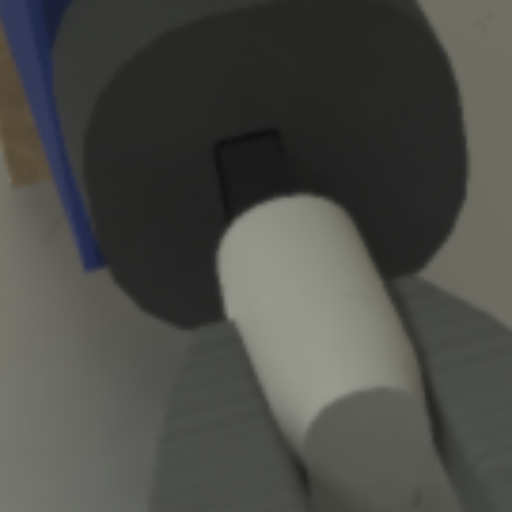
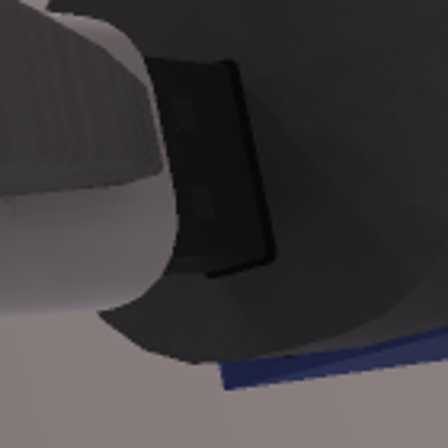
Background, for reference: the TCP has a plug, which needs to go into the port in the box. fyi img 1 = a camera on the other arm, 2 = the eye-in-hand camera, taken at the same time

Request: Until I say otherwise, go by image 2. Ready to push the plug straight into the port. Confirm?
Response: Yes. It's lined up and straight, so guide it straight in.
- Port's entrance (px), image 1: (258, 204)
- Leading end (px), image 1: (257, 204)
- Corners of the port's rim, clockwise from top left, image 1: (211, 141), (280, 125), (303, 264), (237, 280)
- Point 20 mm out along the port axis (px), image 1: (318, 343)
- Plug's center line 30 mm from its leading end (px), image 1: (351, 421)
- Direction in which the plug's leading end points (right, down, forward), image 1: [-0.34, -0.52, 0.78]
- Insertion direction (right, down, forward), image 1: [-0.34, -0.52, 0.78]
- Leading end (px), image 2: (217, 168)
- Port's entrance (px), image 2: (220, 169)
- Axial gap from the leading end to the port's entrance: 0.2 mm
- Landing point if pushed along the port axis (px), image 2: (219, 168)
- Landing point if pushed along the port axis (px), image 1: (257, 203)
